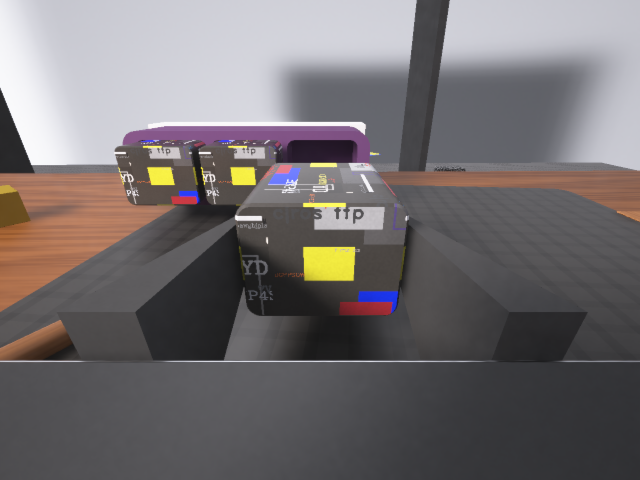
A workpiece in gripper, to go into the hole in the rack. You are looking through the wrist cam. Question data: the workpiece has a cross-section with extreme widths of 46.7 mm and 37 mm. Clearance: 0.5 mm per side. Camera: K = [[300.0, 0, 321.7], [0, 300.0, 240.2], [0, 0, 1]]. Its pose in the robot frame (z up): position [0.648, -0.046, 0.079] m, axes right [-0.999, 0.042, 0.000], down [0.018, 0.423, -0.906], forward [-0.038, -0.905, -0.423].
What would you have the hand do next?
It's lined up and straight, so guide it straight in.

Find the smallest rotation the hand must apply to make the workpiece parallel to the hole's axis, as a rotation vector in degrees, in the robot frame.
[0, 0, 0]
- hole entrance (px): x=322, y=168
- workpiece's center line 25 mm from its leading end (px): x=322, y=223
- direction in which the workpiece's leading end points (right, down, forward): [0.00, -0.42, 0.91]
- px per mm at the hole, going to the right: 1.4

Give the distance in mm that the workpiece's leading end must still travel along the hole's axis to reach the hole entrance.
Can't tell exactly when looking along the axis: about 69 to 91 mm. A look from the side would help.
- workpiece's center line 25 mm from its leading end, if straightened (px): x=322, y=223
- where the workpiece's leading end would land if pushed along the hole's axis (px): x=322, y=168
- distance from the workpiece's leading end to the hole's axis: 0.1 mm
